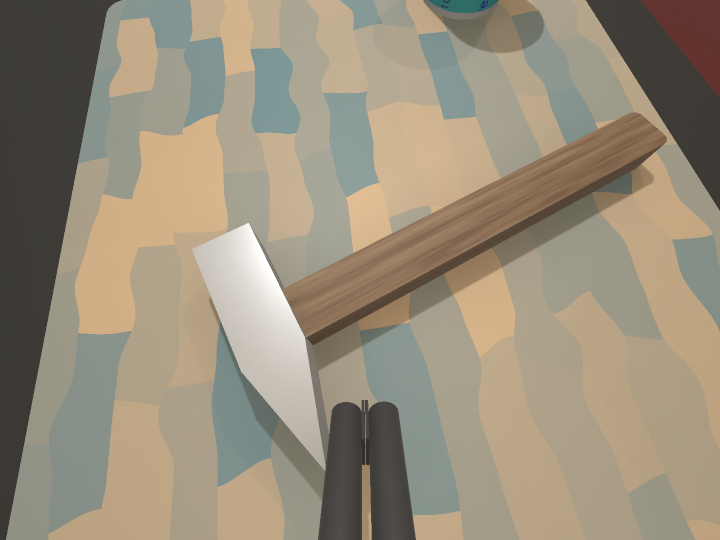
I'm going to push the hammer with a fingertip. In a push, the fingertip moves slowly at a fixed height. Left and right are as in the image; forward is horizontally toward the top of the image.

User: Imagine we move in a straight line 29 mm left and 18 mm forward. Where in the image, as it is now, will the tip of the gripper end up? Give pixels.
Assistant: (300, 368)

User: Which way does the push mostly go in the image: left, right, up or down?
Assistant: left

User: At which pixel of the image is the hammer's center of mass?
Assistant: (294, 310)

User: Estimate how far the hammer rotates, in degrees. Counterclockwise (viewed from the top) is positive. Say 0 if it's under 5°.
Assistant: -18

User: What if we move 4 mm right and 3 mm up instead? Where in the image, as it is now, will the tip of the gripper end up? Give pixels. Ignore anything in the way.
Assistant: (373, 412)

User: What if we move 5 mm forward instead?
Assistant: (364, 400)

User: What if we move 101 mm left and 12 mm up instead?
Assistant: (115, 412)

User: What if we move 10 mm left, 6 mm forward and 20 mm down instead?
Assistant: (343, 399)

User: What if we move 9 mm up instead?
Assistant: (364, 412)
